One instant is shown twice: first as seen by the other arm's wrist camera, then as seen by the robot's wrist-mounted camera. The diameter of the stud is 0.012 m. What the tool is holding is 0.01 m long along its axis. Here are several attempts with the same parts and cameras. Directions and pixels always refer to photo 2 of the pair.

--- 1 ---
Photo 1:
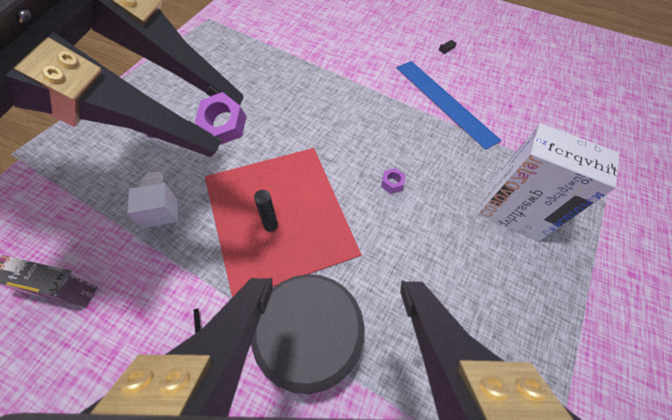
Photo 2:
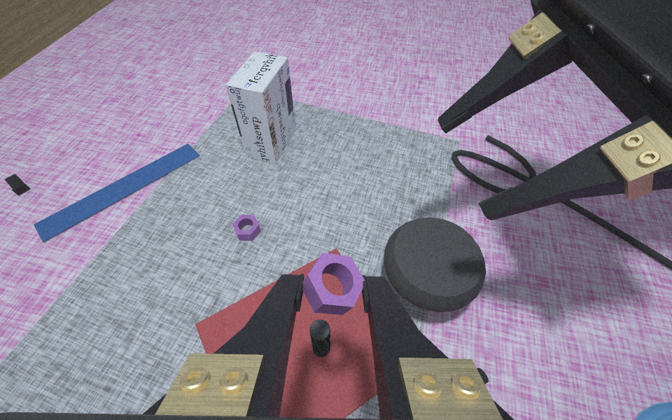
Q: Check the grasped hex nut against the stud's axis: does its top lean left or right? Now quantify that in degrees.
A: right, 20 degrees
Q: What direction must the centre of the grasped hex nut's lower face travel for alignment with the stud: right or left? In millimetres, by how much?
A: left, 4.9 mm

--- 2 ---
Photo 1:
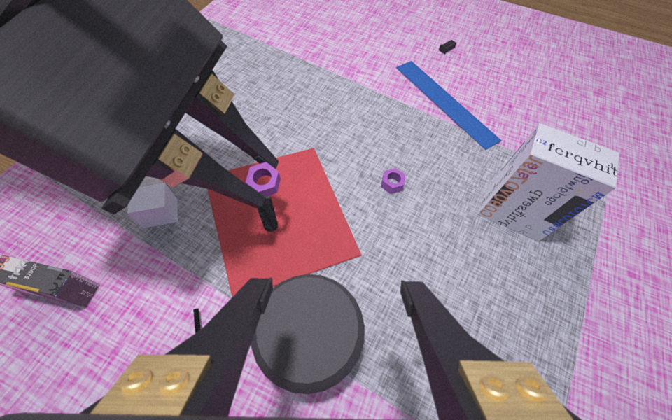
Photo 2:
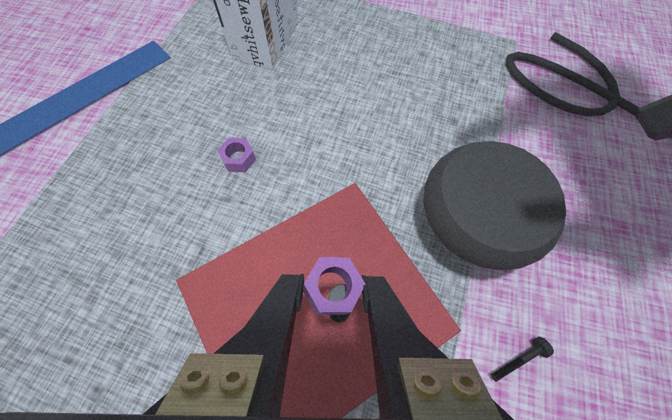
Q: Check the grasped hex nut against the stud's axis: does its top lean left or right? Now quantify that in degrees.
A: right, 9 degrees
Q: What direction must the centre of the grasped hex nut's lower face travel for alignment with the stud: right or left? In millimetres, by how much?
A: right, 4.9 mm

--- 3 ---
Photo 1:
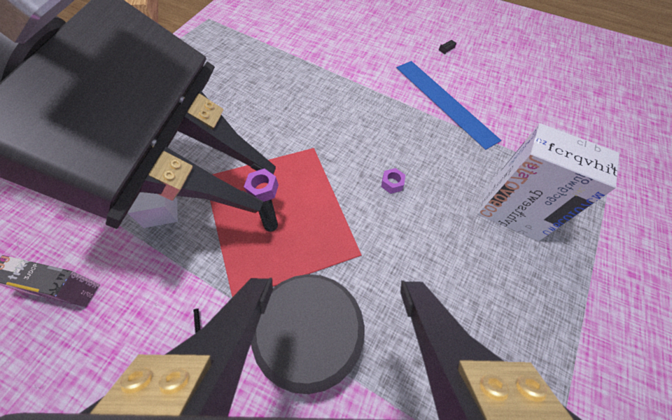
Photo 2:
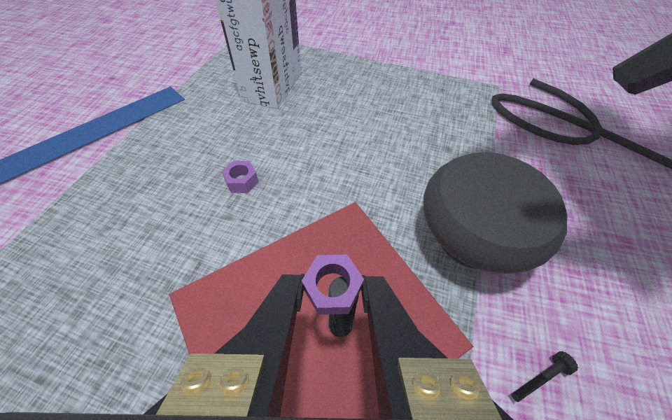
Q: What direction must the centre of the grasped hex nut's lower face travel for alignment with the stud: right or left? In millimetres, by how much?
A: right, 4.4 mm

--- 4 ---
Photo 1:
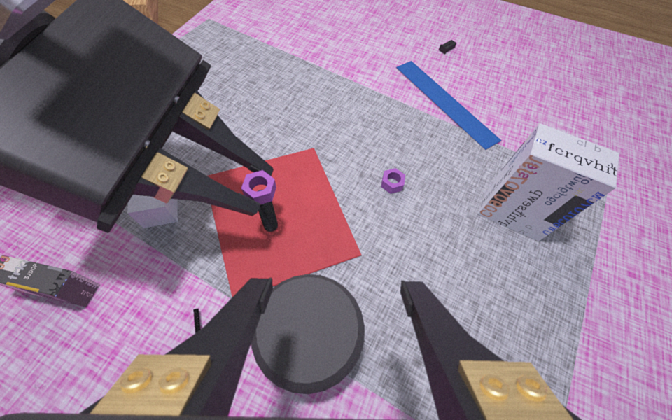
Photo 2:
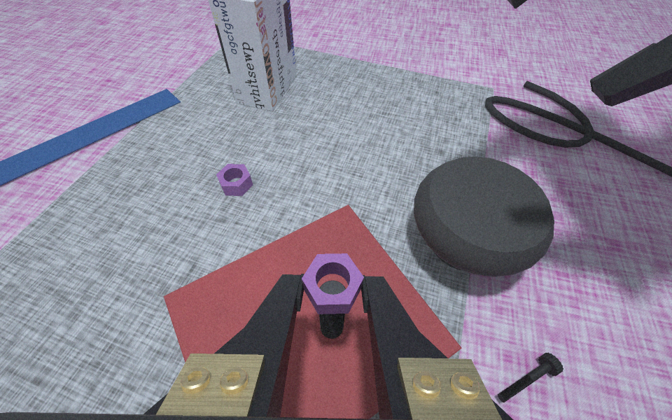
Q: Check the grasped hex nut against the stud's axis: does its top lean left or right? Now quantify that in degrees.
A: 0 degrees
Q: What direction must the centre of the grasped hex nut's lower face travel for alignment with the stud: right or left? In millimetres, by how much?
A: 0.0 mm

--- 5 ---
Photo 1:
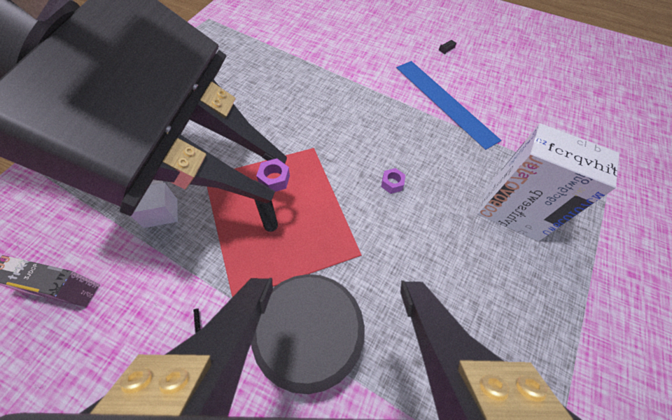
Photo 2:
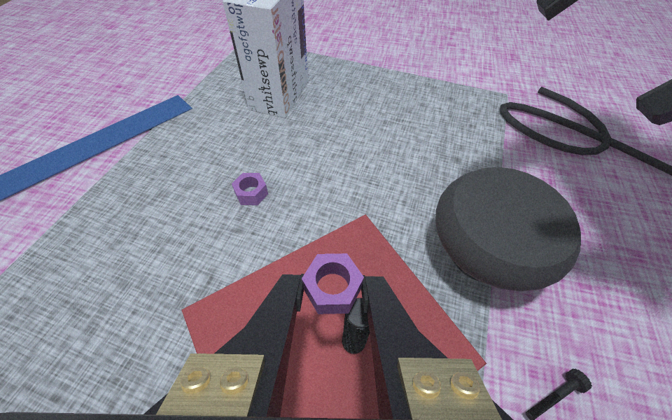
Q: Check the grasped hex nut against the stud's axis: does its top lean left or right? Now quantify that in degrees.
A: 0 degrees
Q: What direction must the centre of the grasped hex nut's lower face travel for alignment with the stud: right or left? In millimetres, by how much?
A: right, 11.8 mm

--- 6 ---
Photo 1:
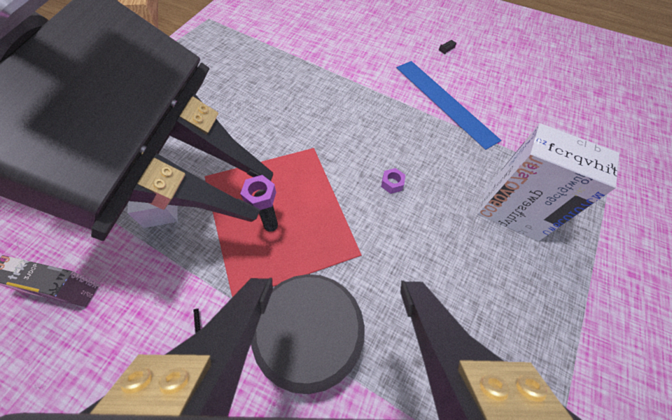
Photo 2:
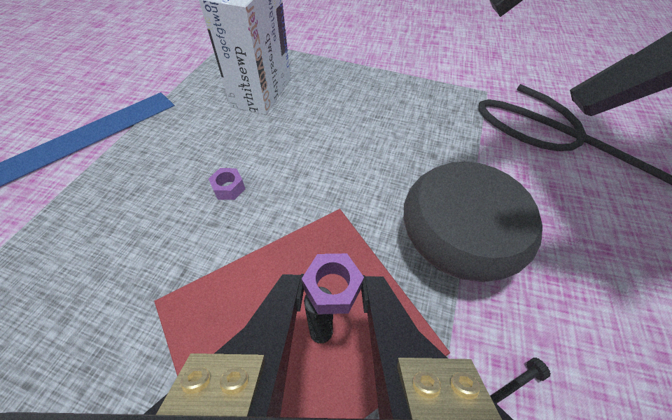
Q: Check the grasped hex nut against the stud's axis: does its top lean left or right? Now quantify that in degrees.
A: 0 degrees
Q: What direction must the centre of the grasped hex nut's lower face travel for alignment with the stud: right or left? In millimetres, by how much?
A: left, 5.4 mm
